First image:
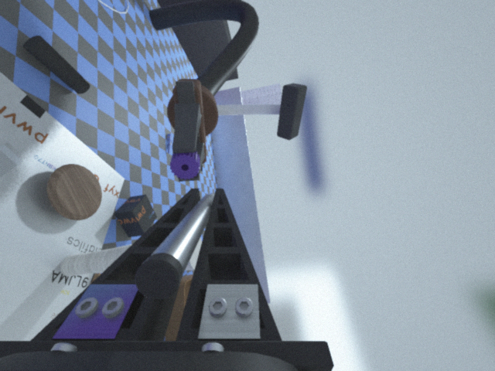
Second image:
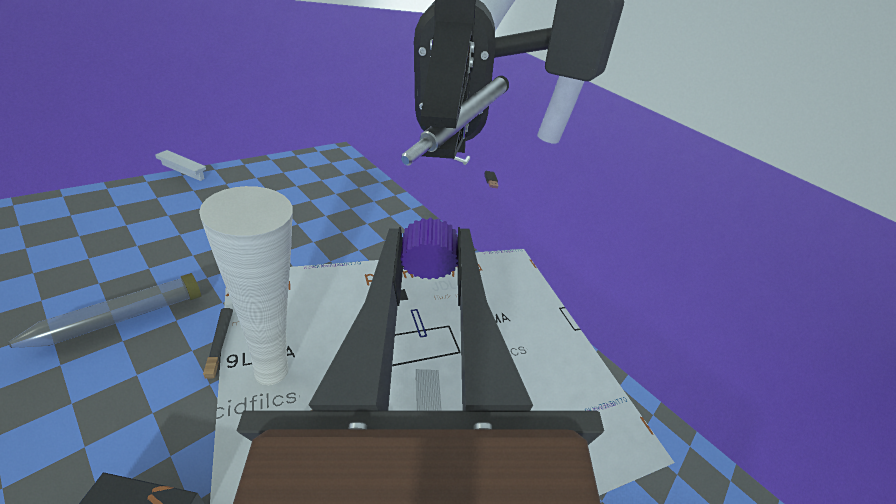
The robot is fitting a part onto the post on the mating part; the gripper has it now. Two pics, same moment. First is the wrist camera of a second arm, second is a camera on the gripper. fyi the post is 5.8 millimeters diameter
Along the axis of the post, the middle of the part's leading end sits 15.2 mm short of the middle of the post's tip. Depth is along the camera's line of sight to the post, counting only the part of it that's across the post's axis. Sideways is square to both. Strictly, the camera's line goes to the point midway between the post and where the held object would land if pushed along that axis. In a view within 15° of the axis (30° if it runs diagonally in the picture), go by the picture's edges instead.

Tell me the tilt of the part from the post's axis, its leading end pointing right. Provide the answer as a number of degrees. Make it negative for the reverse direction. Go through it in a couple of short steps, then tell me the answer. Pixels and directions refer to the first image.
Leading end at (184, 167)
10 mm back along its center line: (185, 161)
If it were straight, that would be at (187, 167)
The difference has a component of 1.5 px left
At about 1.18 px/mm, that's 1.5 / 1.18 = 1.3 mm
Its tail end leans asin(1.3 / 10) = 7° that way, so its leading end points right
Answer: +7
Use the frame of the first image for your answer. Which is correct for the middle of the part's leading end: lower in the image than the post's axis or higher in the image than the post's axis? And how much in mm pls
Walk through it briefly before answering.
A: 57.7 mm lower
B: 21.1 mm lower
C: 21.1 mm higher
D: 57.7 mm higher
Leading end at (184, 167), post at (212, 196)
Gap along the axis ≈ 15.2 mm
Pushed straight on, it lands at (179, 168)
Its miss has a component of 27.8 px up in the image
Scale that way ≈ 1.32 px/mm
Offset = 27.8 / 1.32 = 21.1 mm
Answer: C
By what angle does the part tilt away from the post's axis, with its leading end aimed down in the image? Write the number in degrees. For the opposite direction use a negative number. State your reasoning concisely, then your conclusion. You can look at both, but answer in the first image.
Leading end at (184, 167)
10 mm back along its center line: (185, 161)
If it were straight, that would be at (187, 167)
The difference has a component of 5.5 px up in the image
At about 1.17 px/mm, that's 5.5 / 1.17 = 4.7 mm
Its tail end leans asin(4.7 / 10) = 28° that way, so its leading end points down in the image
Answer: +28
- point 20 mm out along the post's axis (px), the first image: (215, 191)
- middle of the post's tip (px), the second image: (405, 160)
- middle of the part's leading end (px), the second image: (430, 237)
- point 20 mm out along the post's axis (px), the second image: (377, 181)
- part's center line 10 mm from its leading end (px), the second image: (429, 255)
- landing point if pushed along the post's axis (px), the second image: (447, 218)
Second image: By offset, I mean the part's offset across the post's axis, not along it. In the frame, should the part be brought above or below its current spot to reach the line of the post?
Above
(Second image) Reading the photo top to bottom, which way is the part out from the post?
Toward the bottom
